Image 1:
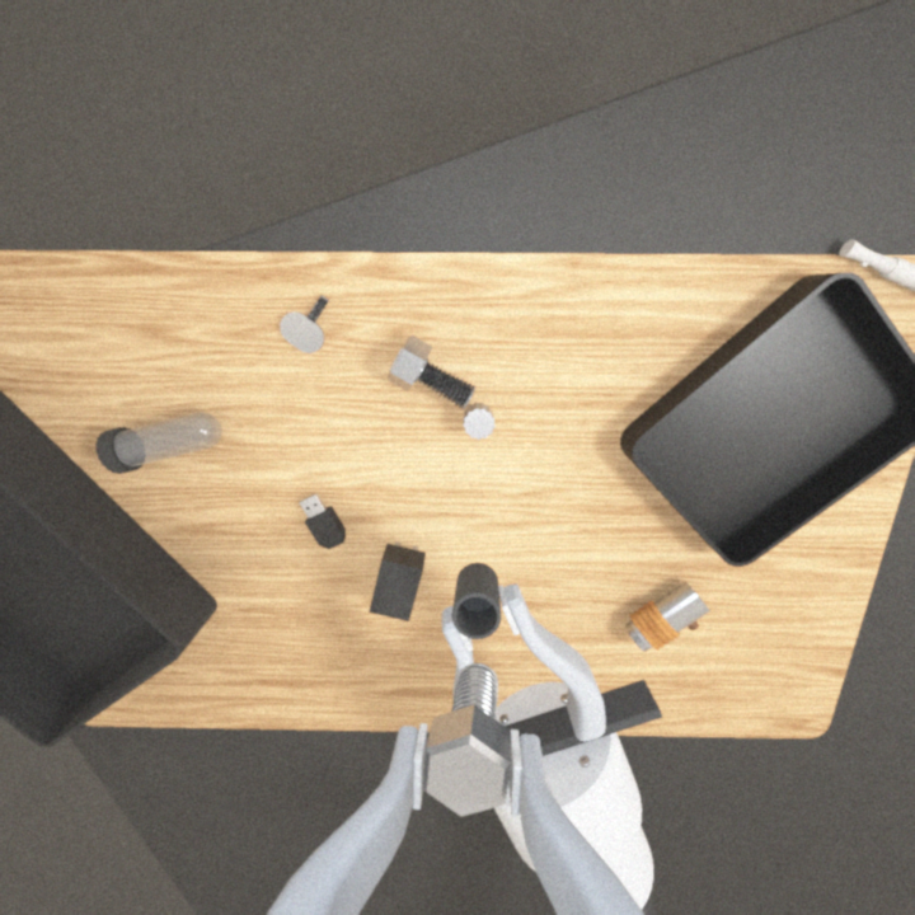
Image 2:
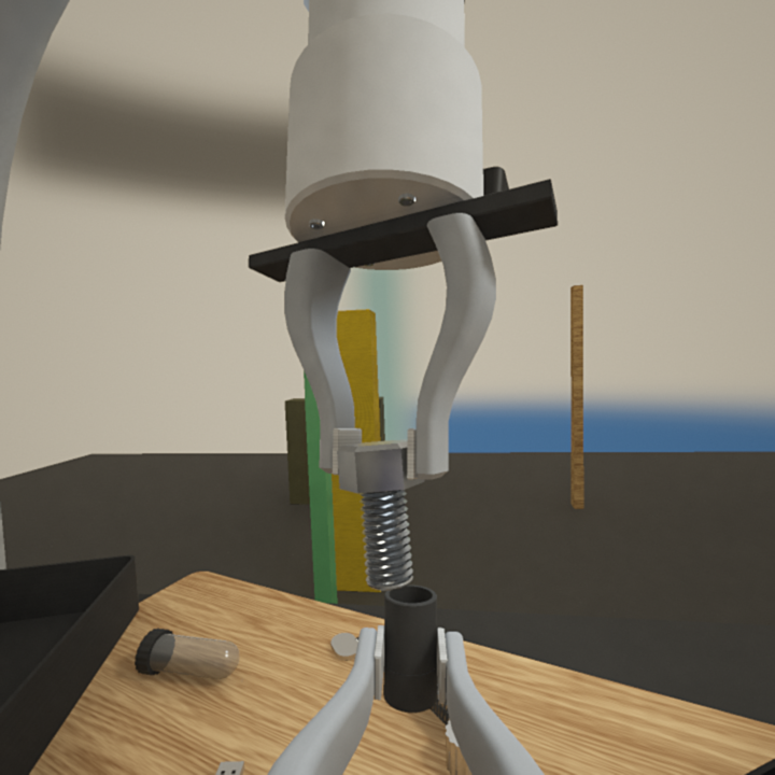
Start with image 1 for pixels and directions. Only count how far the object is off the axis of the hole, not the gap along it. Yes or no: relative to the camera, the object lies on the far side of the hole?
Yes
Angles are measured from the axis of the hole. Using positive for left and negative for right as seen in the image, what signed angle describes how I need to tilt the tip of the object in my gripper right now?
4°
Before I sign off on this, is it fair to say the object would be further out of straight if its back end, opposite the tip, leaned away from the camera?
Yes
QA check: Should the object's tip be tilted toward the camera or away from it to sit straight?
The tip should be tilted 4° away from the camera.
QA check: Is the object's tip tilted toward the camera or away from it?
The tip is tilted 4° toward the camera.
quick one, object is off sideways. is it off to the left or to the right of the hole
to the right
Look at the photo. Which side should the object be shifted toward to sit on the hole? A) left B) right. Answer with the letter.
A
